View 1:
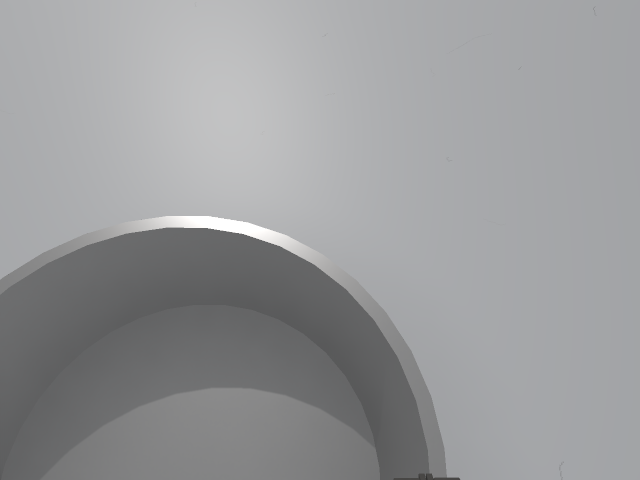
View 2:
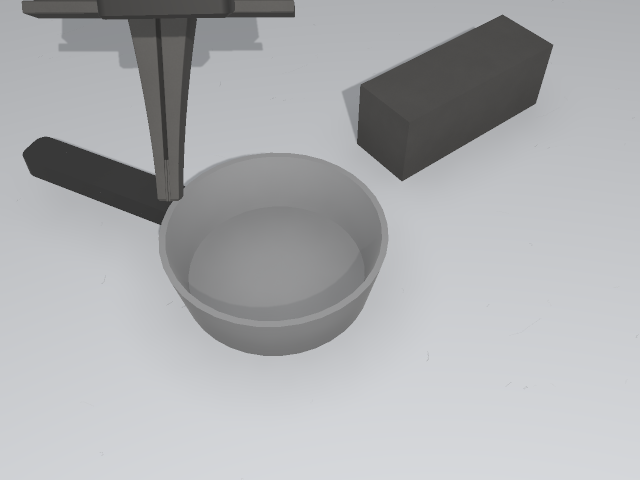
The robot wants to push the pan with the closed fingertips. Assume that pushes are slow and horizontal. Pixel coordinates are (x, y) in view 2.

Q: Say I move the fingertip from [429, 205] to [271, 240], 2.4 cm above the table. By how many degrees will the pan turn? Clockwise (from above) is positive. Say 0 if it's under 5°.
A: 0
